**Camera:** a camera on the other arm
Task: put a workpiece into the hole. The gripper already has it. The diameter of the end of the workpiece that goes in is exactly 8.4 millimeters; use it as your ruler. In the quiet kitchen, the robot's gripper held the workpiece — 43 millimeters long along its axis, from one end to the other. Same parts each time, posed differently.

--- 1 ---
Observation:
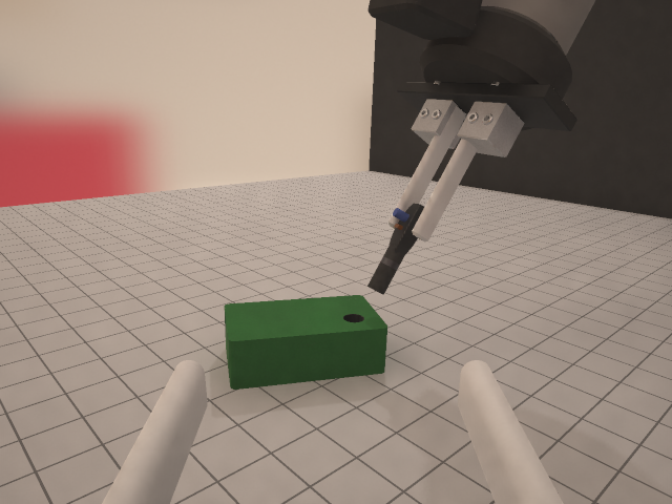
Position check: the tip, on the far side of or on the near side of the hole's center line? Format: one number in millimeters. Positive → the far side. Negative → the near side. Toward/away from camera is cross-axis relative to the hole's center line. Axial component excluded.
7
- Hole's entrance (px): (353, 318)
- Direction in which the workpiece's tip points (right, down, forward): [-0.47, 0.88, 0.00]

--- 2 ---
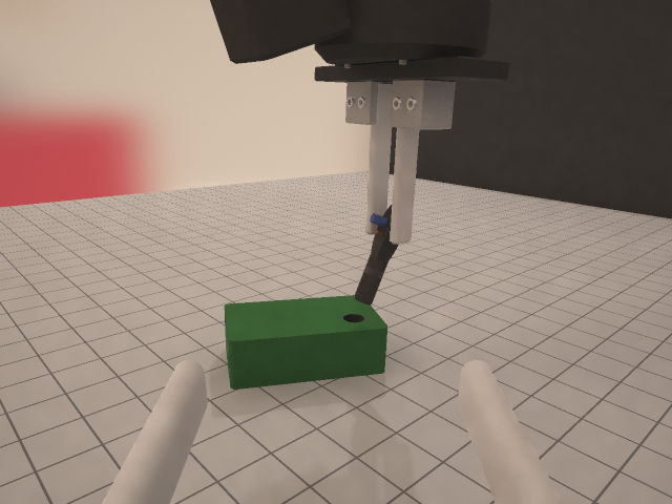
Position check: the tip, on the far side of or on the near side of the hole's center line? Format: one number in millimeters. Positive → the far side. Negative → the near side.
-4
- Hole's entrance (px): (353, 318)
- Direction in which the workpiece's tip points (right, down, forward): [-0.35, 0.93, 0.10]

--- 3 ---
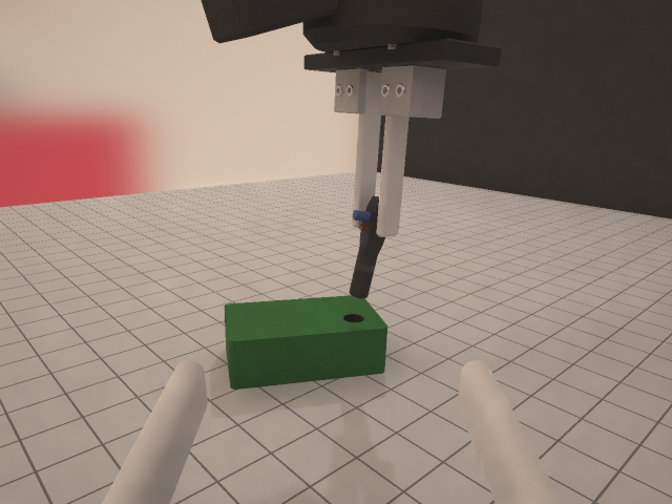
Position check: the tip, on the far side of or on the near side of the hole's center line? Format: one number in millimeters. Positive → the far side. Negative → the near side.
-2
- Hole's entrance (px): (353, 318)
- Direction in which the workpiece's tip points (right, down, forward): [-0.20, 0.92, 0.33]

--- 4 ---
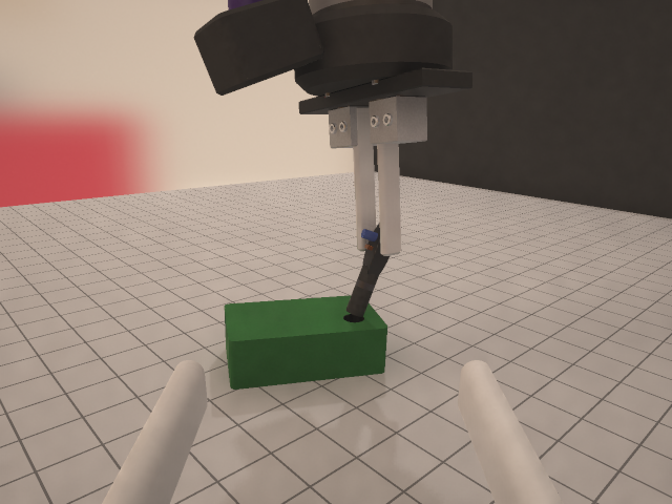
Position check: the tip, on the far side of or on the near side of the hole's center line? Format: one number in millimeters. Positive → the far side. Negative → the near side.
2
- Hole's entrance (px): (353, 318)
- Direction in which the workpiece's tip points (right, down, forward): [-0.35, 0.93, 0.11]

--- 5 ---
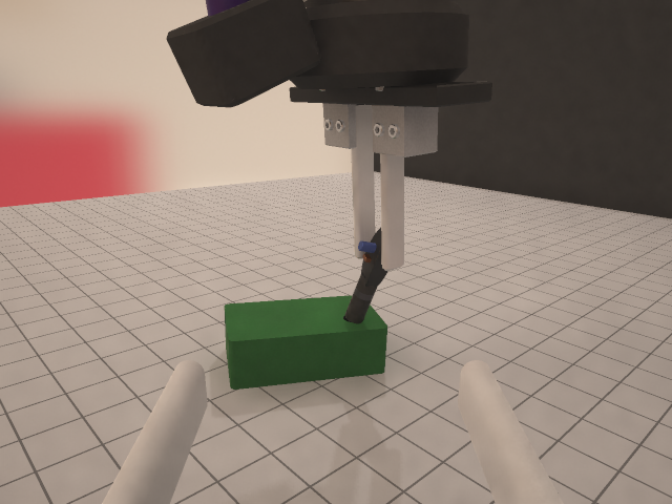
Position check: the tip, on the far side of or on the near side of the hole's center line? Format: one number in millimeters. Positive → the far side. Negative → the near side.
-3
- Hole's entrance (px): (353, 318)
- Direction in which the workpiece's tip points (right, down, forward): [-0.31, 0.85, 0.43]

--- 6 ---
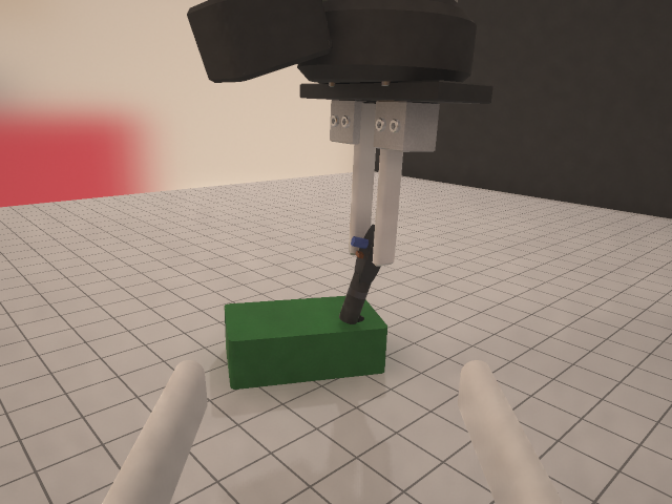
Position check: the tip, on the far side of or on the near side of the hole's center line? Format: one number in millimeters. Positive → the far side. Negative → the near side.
-5
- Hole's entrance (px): (353, 318)
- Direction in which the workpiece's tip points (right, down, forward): [-0.30, 0.91, 0.28]

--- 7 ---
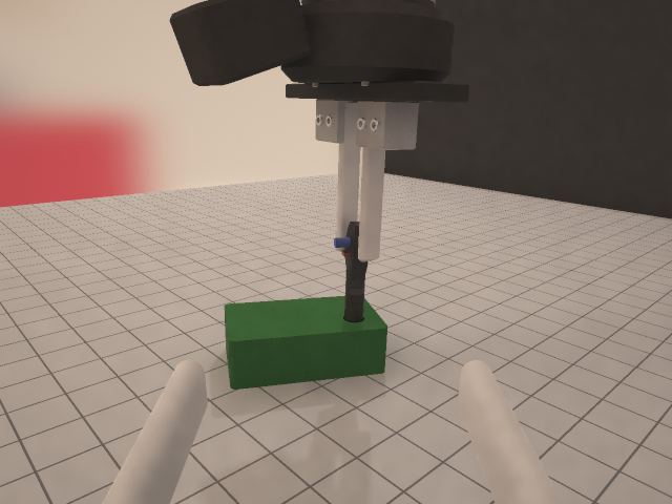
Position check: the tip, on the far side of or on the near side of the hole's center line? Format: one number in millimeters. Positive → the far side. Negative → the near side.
0
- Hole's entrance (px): (353, 318)
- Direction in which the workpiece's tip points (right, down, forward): [-0.03, 0.96, 0.30]

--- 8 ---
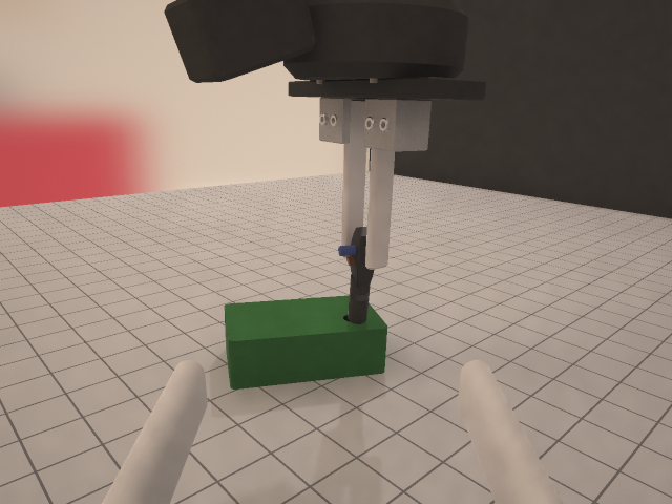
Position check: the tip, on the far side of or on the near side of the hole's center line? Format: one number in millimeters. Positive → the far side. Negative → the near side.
-4
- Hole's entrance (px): (353, 318)
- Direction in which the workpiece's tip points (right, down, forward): [-0.04, 0.86, 0.51]
